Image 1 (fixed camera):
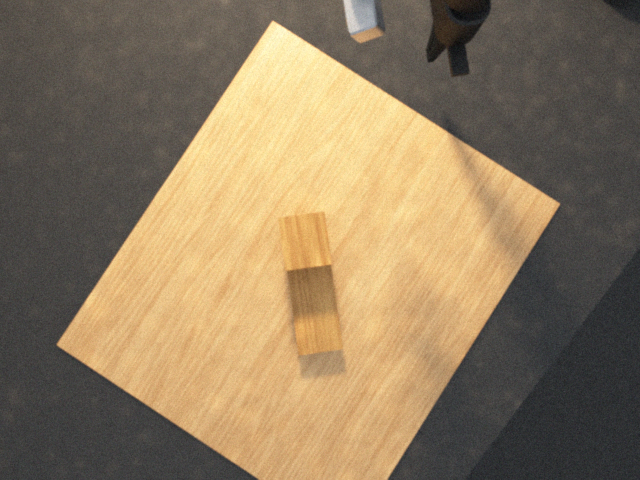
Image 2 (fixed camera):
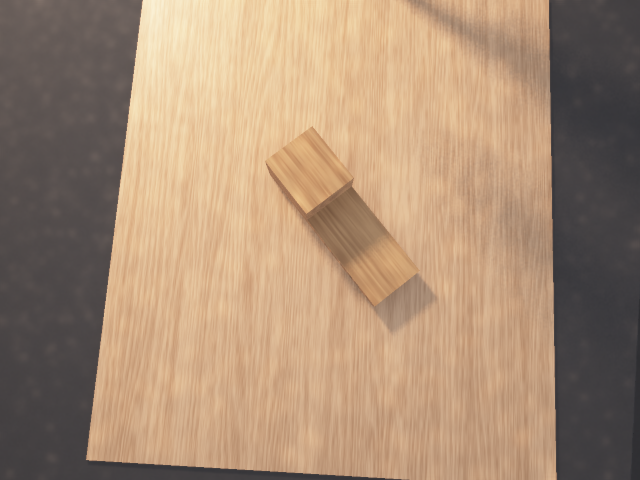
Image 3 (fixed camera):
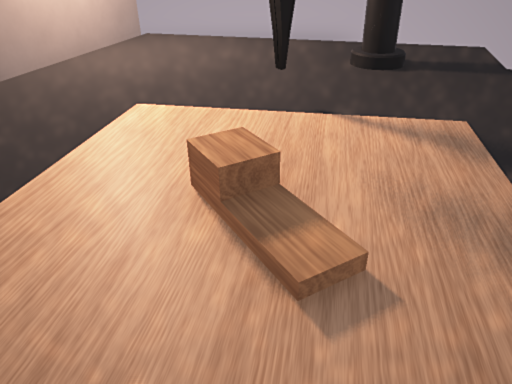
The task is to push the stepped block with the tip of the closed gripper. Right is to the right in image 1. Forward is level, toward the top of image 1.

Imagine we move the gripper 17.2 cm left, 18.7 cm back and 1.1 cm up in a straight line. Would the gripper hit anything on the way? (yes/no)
no
